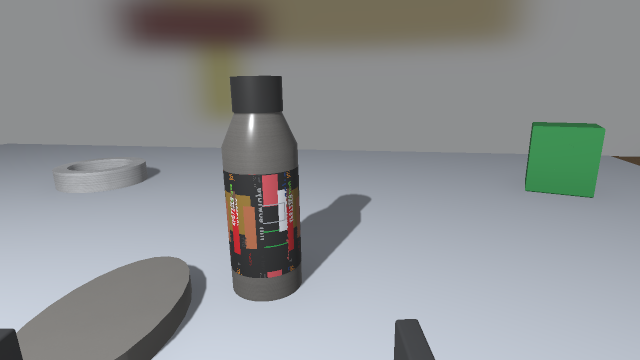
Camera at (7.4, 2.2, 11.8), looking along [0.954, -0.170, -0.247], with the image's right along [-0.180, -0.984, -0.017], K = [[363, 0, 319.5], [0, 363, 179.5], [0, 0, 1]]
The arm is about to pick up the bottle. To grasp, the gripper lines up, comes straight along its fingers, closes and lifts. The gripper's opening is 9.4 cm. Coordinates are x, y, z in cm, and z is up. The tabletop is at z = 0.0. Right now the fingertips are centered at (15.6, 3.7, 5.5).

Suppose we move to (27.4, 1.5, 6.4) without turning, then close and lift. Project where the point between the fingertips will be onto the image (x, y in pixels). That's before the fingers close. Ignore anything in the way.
(270, 186)

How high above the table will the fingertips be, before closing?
6.4 cm

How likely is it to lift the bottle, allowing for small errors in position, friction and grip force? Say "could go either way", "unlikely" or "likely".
could go either way
